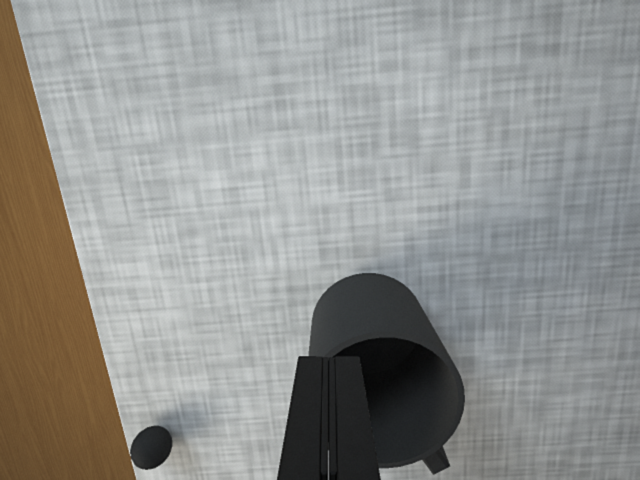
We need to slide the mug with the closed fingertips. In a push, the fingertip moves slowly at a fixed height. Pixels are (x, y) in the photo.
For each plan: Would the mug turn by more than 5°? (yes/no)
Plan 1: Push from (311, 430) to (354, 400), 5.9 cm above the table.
no
